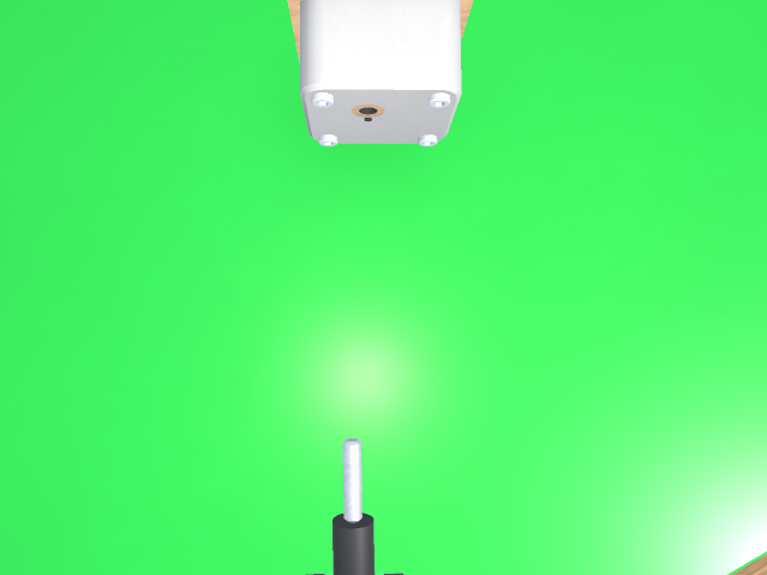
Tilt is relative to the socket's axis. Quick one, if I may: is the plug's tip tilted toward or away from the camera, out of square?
Toward

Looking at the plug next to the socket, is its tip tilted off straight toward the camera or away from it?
Its tip is tilted off toward the camera.

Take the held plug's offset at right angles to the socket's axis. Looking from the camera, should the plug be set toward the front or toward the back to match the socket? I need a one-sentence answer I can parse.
It should be set toward the back.

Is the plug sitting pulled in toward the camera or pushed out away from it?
Pulled in toward the camera, 21 mm.

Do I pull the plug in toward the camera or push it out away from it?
Push it out away from the camera, 21 mm.

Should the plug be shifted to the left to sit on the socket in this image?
No

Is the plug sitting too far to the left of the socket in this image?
Yes

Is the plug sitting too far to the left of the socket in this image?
Yes
